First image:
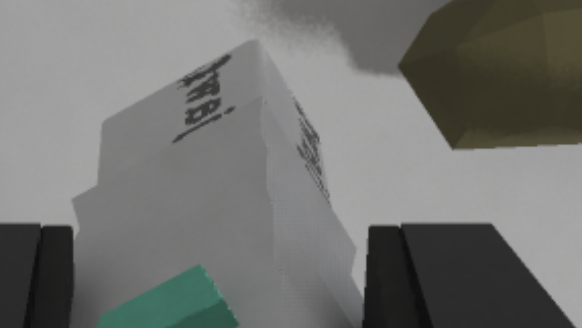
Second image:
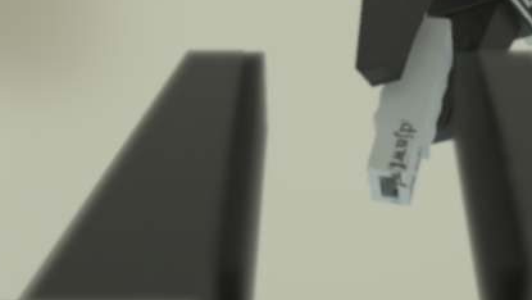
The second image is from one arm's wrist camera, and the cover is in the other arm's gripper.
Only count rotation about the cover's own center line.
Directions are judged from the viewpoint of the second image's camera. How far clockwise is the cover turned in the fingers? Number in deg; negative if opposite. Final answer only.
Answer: +30.9
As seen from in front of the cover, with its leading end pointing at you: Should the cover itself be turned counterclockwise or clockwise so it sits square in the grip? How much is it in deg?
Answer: Counterclockwise, 30.9 deg
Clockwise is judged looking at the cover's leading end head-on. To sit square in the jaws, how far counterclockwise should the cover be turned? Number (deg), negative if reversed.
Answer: +30.9
